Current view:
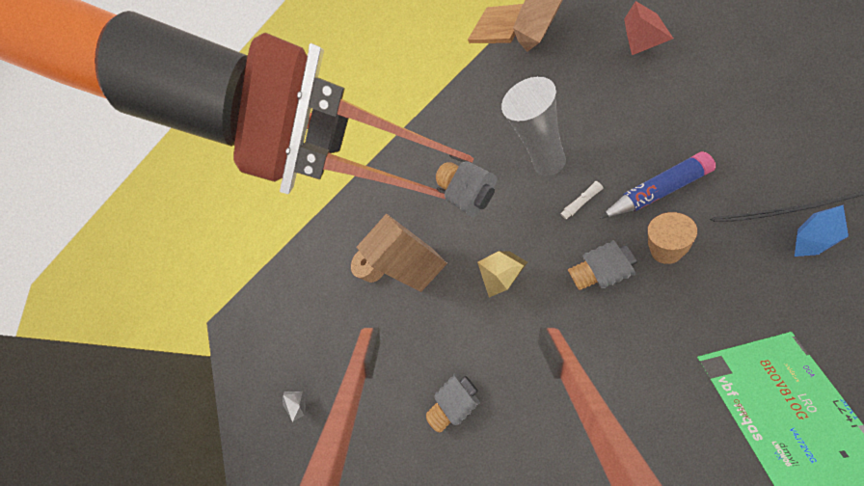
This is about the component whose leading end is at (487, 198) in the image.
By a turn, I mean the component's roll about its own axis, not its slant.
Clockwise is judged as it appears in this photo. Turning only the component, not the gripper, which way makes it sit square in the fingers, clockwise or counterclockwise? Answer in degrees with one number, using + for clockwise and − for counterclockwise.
-11
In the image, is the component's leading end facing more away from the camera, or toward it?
Toward
